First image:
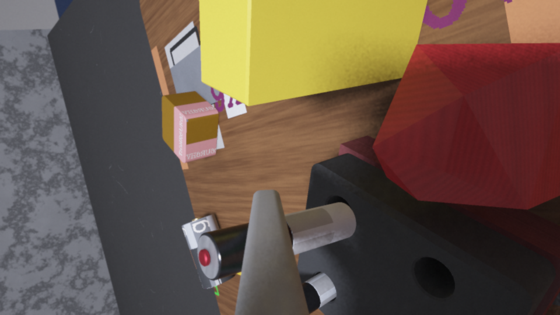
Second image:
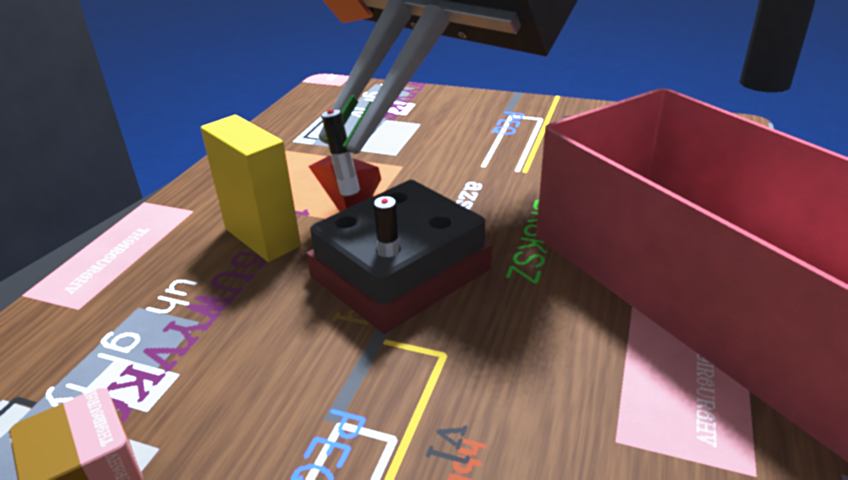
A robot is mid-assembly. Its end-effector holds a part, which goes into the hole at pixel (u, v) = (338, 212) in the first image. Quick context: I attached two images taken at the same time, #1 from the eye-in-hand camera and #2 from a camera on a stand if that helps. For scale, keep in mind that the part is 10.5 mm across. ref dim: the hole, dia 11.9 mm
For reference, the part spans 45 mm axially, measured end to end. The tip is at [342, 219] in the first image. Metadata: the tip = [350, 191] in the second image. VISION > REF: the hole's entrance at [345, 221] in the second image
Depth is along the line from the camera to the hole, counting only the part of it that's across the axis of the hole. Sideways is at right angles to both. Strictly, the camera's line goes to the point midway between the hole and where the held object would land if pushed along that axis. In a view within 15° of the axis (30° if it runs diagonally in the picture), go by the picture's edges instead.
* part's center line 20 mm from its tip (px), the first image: [290, 234]
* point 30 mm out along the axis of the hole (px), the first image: [268, 246]
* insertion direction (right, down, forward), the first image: [0.78, -0.24, 0.58]
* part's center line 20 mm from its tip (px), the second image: [341, 157]
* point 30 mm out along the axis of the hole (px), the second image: [340, 171]
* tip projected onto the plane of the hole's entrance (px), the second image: [351, 208]
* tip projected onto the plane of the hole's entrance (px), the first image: [366, 208]

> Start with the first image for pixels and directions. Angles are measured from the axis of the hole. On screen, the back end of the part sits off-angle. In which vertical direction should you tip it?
Down

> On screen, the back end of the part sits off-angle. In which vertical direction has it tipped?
Up

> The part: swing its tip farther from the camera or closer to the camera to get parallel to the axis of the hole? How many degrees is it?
6° closer

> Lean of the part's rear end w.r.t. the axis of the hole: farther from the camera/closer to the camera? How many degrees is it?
6° closer

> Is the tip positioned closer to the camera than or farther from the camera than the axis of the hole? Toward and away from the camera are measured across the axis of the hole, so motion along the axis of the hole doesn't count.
closer
